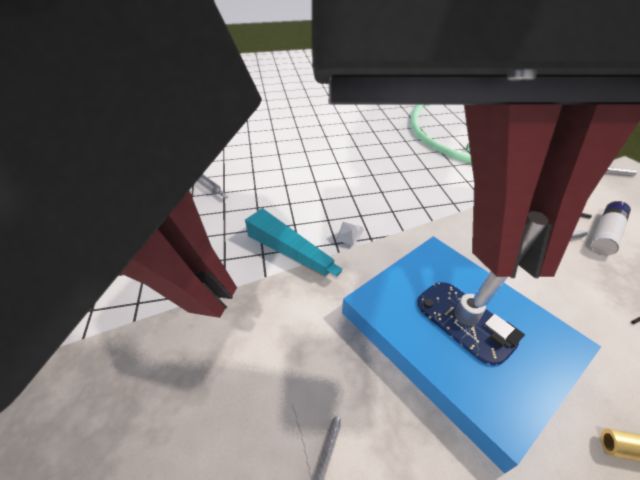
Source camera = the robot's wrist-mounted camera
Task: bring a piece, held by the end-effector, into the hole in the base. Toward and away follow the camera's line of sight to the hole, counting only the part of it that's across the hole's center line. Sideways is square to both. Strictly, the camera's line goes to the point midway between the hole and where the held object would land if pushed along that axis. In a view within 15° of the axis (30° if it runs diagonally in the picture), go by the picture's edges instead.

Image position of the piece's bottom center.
(478, 303)
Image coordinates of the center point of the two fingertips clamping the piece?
(509, 265)
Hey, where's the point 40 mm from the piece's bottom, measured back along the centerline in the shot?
(535, 221)
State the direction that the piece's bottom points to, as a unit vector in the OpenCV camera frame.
[-0.03, 0.67, 0.74]
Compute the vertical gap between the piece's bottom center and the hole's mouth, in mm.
40.1 mm
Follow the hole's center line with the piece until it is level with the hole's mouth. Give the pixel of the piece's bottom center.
(448, 359)
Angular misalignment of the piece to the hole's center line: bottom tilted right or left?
left
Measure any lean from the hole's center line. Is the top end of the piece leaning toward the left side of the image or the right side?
Right side
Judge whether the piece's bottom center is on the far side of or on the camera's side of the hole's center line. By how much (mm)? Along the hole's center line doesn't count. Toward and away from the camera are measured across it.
camera's side, 34.9 mm
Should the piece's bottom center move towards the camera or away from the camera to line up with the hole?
away
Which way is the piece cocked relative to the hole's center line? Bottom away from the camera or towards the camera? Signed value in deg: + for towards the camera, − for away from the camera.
-1.8
